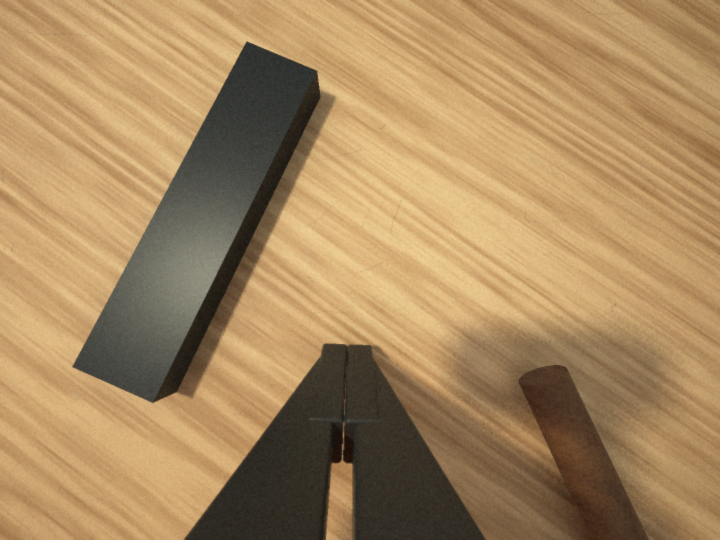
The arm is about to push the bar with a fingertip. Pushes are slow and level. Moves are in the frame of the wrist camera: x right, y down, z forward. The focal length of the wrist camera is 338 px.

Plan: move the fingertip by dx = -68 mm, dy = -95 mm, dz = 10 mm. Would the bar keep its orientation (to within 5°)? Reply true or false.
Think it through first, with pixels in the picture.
The push goes from (346, 359) to (177, 115).
In the picture, it goes mostly up.
The center of mass is at (212, 214). Projected to the push's height, it's at (215, 217).
The push's line passes right of the center of mass.
Pushing up, right of the center of mass, turns it counterclockwise.
Answer: false
